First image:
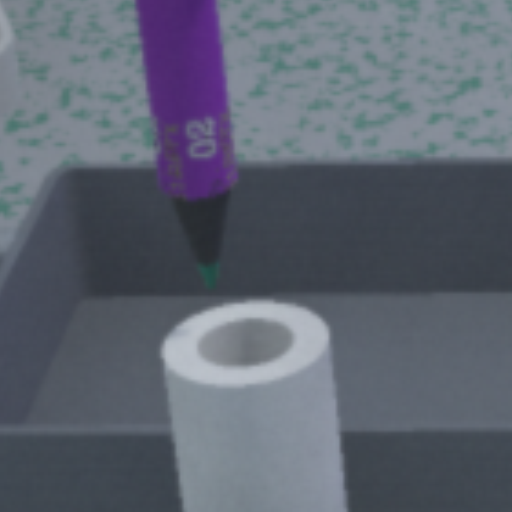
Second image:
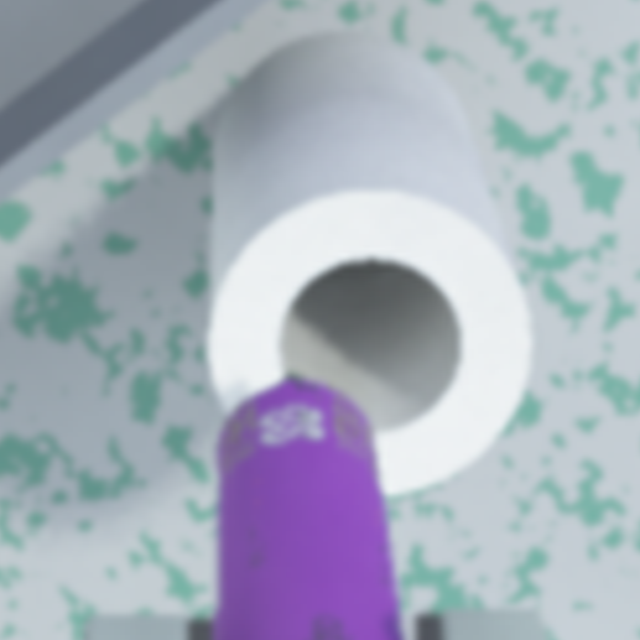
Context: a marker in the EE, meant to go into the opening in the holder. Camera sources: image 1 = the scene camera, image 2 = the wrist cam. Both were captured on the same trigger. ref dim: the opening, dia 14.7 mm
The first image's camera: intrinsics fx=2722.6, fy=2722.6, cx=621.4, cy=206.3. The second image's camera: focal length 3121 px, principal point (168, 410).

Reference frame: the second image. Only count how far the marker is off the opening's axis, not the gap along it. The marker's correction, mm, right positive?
6 mm
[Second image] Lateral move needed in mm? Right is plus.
6 mm
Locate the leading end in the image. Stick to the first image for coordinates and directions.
(211, 286)
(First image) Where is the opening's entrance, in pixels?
(245, 342)
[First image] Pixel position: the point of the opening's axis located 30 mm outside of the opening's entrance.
(224, 164)
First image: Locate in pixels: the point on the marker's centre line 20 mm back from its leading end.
(196, 167)
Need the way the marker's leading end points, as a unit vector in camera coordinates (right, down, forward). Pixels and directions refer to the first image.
[0.04, 0.89, 0.46]
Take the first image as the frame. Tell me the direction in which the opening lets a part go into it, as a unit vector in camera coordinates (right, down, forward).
[0.04, 0.89, 0.46]
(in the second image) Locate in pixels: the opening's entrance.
(370, 346)
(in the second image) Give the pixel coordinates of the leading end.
(291, 378)
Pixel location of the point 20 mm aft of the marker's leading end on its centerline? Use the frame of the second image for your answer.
(297, 467)
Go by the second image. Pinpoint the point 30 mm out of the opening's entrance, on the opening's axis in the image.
(389, 477)
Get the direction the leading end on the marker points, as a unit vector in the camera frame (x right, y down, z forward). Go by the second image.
[0.02, -0.32, 0.95]
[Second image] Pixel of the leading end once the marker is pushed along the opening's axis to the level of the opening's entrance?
(289, 347)
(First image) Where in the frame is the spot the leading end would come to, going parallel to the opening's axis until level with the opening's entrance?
(216, 330)
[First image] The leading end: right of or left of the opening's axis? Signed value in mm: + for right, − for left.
-4
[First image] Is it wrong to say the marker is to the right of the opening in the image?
Yes
